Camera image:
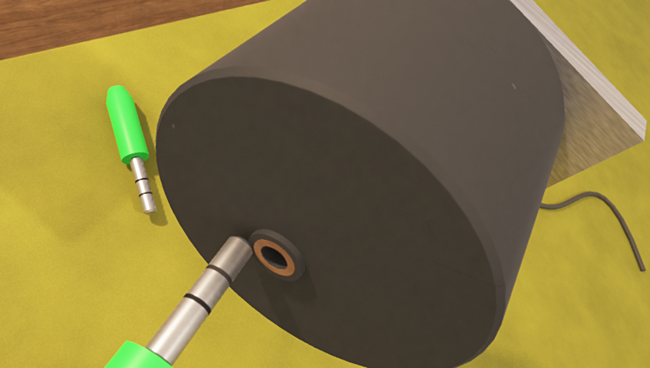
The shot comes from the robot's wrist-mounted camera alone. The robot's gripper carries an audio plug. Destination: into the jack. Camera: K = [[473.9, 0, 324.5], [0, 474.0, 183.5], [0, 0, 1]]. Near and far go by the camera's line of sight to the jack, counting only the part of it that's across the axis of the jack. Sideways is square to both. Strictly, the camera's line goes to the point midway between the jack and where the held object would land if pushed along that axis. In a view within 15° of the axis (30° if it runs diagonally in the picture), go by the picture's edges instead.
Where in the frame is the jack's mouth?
(274, 258)

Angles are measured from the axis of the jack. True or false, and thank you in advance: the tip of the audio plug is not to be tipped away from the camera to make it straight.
False

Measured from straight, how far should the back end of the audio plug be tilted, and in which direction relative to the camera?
3°, toward the camera

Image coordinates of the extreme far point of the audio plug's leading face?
(240, 246)

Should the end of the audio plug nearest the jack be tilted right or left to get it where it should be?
right

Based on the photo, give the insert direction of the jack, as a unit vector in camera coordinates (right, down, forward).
[0.49, -0.59, 0.64]

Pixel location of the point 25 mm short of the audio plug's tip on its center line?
(171, 339)

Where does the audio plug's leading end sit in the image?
(242, 243)

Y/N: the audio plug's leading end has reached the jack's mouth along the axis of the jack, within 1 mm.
Yes

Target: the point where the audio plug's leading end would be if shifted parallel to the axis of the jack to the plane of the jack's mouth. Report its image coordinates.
(243, 242)
